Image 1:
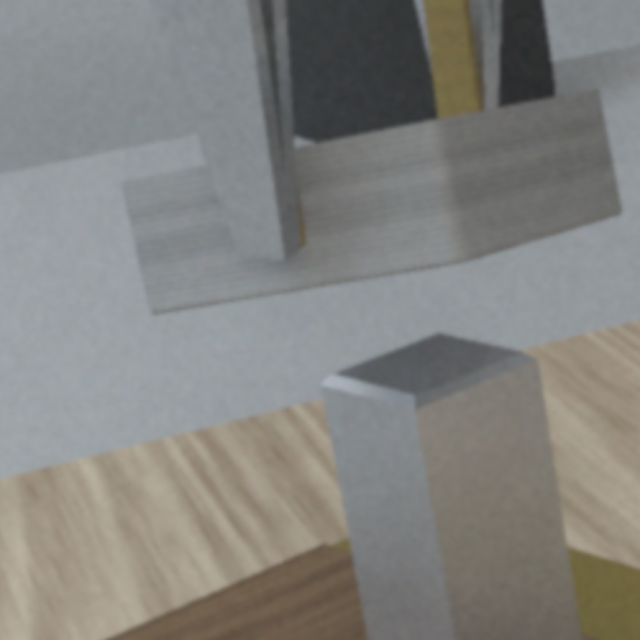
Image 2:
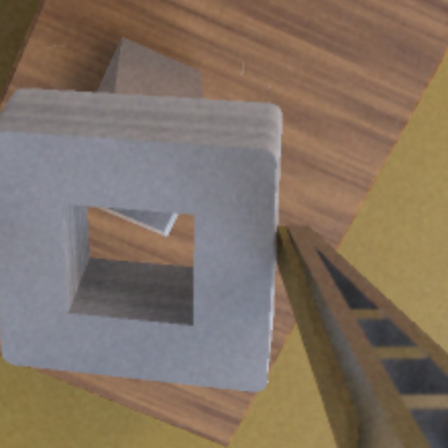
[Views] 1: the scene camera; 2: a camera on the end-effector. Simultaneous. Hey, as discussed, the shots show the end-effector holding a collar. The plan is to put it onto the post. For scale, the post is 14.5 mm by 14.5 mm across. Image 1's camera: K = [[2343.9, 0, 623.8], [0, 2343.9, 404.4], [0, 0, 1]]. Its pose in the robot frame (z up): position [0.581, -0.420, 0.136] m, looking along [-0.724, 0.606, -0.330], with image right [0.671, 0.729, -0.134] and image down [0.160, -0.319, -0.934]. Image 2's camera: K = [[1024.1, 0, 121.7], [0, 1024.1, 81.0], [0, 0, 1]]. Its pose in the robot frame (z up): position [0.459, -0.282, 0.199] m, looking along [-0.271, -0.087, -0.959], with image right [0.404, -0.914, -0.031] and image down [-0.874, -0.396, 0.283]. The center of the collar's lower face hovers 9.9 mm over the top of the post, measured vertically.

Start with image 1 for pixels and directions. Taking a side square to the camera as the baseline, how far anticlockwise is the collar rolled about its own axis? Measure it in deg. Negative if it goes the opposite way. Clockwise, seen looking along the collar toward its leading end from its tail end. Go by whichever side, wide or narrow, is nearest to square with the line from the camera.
-31.2

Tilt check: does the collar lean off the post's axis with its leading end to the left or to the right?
right

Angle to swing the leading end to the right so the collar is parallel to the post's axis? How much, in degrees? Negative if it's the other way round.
-1.9

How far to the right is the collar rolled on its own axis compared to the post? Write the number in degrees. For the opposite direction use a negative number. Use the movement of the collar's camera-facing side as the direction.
24.4

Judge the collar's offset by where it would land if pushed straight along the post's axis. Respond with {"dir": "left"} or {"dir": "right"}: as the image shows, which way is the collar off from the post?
{"dir": "left"}

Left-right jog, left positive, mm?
-1.4 mm

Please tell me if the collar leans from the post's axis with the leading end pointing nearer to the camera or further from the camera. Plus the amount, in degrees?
nearer, 12.1 degrees

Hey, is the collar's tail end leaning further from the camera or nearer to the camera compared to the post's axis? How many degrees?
further, 12.1 degrees
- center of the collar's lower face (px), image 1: (394, 262)
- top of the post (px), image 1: (427, 362)
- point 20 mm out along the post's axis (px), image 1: (391, 152)
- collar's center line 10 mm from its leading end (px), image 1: (371, 154)
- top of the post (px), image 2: (140, 174)
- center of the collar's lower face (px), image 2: (146, 212)
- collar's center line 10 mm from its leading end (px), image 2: (131, 257)
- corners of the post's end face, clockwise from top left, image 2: (116, 114), (203, 152), (164, 232), (78, 196)
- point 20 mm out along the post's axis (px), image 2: (138, 238)
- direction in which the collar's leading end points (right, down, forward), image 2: [0.19, -0.41, 0.89]
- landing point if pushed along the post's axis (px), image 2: (146, 182)
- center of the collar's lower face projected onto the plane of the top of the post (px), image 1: (412, 365)

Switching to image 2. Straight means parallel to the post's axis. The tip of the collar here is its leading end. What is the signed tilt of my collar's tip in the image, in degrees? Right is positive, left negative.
9.1°

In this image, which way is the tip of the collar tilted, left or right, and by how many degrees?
Right, 9.1 degrees
